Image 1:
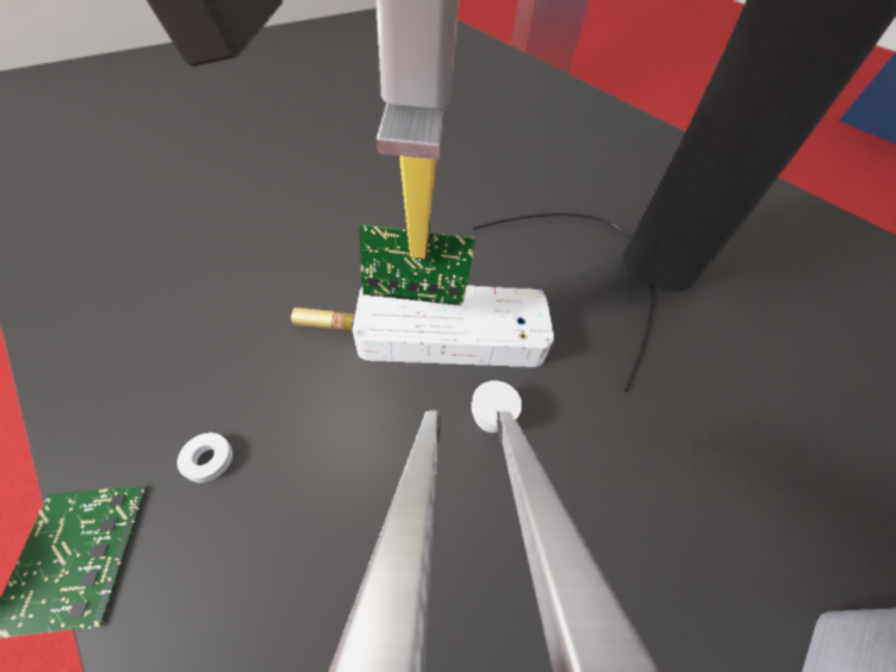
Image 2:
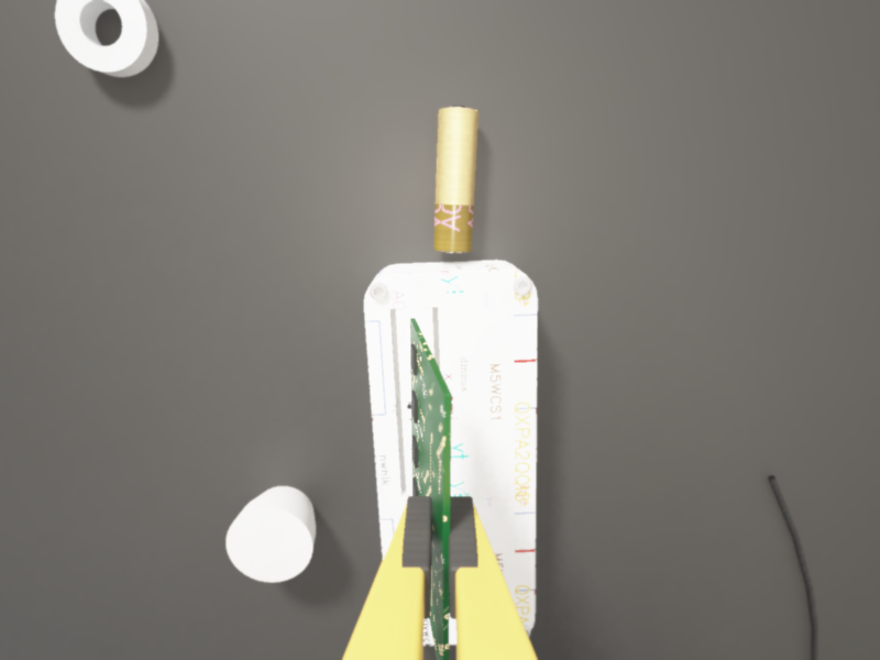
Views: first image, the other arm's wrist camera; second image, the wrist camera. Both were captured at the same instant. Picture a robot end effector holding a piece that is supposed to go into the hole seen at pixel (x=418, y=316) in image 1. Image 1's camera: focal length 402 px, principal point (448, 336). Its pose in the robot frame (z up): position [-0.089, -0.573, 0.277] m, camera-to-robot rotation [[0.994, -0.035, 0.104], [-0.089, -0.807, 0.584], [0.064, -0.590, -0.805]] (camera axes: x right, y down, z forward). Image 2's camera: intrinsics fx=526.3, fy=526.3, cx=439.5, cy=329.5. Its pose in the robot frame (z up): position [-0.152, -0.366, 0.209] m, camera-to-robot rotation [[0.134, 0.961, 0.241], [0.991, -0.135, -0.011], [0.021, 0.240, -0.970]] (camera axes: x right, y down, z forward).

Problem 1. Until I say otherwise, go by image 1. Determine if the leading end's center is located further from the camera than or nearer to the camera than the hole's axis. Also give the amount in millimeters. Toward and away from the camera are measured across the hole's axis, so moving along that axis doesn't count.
8.1 mm nearer

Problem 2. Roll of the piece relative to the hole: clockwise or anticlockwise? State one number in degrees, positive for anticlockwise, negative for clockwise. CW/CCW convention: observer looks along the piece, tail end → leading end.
-2

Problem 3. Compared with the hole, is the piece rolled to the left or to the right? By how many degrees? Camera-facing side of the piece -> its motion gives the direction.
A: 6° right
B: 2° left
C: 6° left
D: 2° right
B

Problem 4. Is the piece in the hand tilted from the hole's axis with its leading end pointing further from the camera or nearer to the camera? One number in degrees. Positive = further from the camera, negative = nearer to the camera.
-8

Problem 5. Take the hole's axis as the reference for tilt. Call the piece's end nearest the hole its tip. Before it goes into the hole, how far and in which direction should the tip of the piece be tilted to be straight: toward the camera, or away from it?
8° away from the camera

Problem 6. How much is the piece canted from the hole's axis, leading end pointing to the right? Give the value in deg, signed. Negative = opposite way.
-3

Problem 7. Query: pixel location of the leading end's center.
(413, 300)

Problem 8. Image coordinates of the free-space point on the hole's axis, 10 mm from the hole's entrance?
(418, 308)

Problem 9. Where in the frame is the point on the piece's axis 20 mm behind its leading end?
(414, 278)

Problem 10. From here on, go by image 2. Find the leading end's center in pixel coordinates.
(413, 430)

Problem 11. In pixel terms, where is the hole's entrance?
(438, 405)

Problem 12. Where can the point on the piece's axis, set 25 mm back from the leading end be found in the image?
(425, 473)

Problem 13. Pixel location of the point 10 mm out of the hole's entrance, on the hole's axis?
(439, 415)

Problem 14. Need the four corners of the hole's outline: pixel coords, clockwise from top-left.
(432, 309), (438, 309), (445, 492), (439, 492)

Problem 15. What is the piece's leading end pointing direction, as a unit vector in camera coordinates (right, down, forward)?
[-0.17, -0.28, 0.94]

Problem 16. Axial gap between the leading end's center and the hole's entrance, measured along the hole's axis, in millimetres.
28.5 mm

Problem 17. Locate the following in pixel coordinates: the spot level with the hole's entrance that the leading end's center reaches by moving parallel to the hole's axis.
(415, 397)

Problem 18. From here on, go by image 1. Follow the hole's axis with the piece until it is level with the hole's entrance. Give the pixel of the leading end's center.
(413, 324)
